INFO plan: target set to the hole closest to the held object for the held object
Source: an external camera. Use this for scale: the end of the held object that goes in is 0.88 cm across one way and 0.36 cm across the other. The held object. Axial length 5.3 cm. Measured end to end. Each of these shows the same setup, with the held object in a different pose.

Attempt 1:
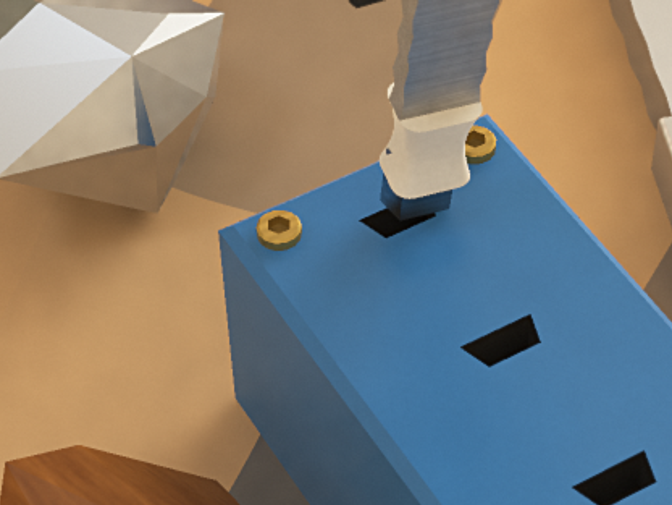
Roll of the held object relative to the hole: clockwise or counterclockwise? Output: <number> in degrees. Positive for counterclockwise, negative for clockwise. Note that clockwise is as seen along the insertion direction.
-10
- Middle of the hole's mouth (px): (402, 216)

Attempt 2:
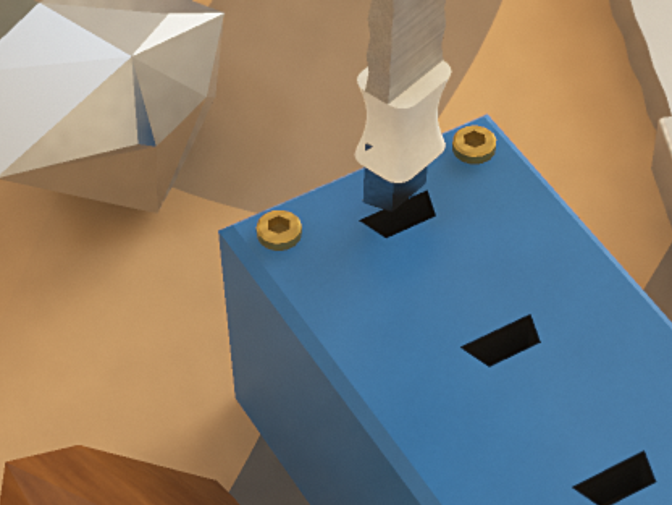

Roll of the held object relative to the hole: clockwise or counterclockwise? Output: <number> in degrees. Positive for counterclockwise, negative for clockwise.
20
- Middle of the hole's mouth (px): (402, 216)

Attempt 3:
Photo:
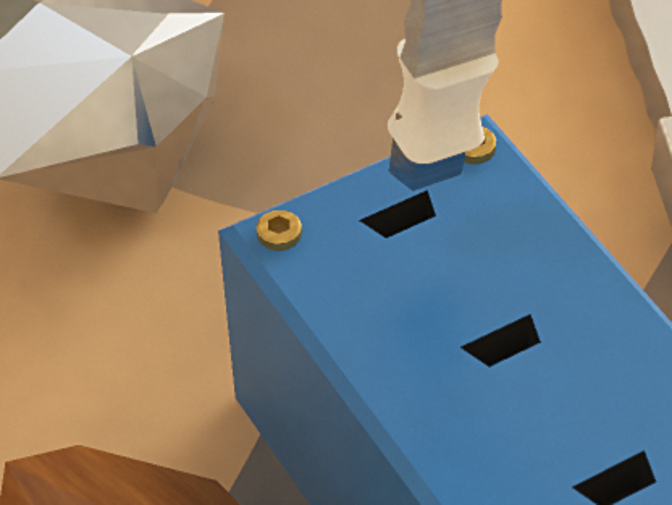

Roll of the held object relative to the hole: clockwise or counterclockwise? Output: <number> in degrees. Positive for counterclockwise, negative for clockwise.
-3
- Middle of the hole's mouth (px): (402, 216)

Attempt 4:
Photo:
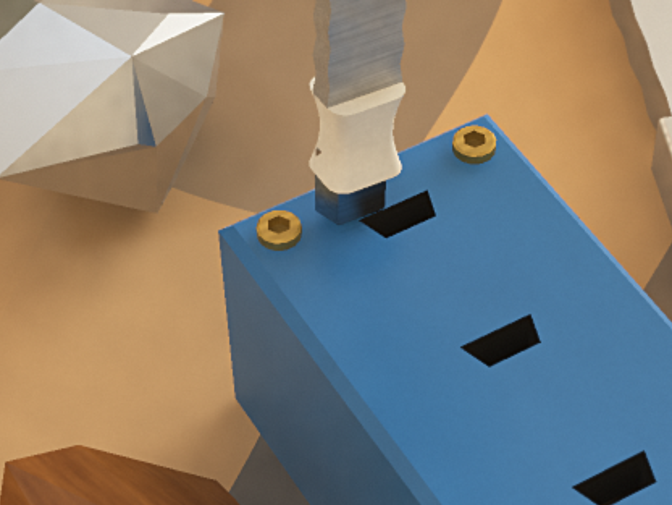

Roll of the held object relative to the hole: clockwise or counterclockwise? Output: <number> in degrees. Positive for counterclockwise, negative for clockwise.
0
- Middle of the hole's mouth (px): (402, 216)

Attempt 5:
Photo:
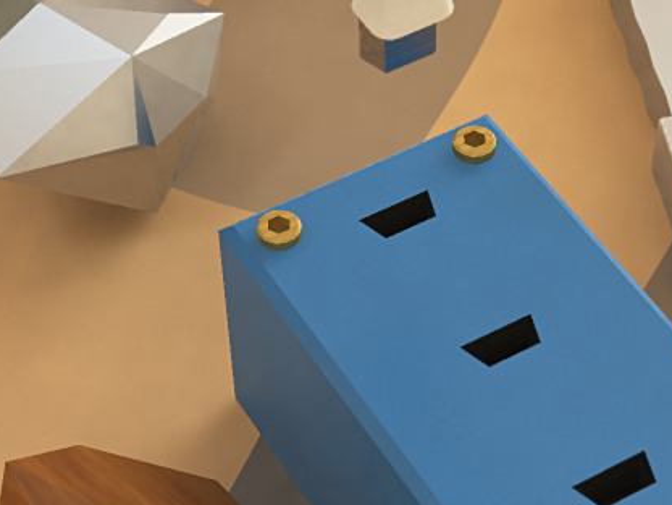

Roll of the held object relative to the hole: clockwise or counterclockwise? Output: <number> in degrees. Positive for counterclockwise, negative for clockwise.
0
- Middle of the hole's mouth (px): (402, 216)
